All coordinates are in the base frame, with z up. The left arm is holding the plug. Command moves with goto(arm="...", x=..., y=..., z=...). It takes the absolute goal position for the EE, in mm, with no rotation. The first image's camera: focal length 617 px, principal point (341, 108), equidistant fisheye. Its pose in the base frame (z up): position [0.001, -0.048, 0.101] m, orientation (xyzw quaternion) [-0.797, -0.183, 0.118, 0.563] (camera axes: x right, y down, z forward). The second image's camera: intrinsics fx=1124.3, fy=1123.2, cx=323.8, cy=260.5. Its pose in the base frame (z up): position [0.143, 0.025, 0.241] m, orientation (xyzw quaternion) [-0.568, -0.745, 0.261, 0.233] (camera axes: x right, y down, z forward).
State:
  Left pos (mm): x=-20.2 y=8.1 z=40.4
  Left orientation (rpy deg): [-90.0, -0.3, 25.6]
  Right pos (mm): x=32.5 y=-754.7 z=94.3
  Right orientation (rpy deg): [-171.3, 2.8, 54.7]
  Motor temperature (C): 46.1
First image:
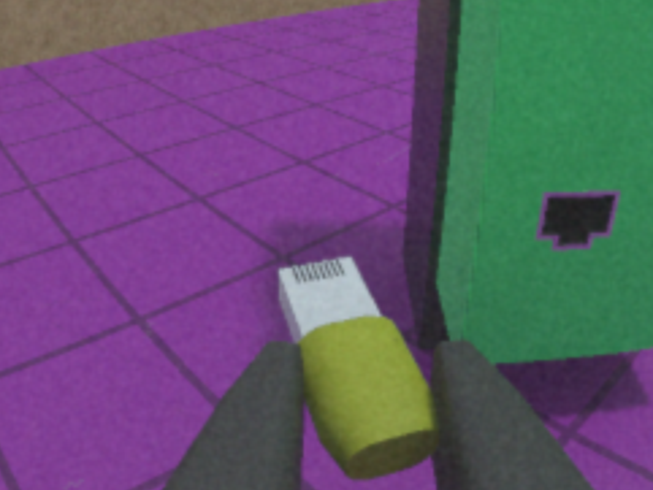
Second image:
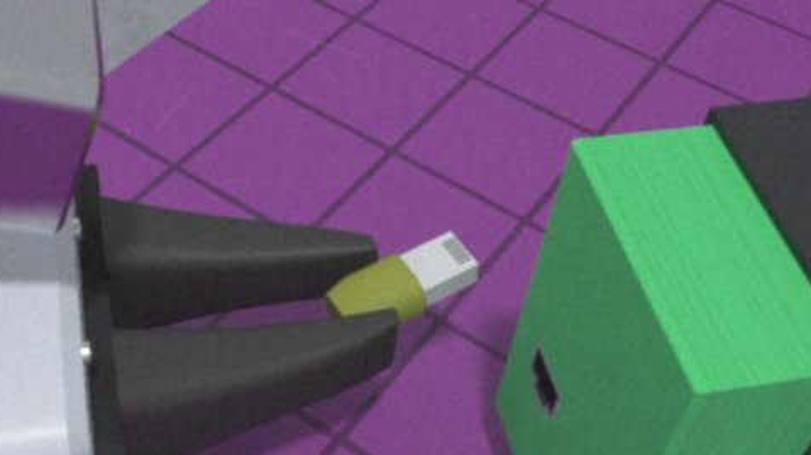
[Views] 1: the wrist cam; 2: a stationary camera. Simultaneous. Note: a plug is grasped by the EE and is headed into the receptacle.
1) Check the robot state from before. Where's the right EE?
x=32.5 y=-754.7 z=94.3
